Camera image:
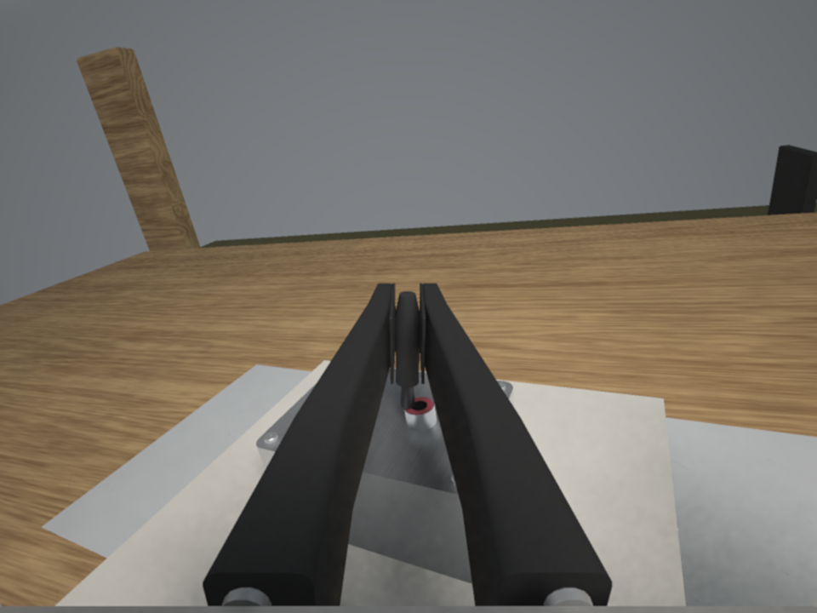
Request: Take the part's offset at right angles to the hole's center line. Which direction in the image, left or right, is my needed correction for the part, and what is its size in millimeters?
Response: Right, 4.4 mm
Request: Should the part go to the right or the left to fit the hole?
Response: It should go to the right.
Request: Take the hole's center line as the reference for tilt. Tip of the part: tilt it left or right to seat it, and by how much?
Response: Right by 8°
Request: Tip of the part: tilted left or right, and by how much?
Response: Left by 8°
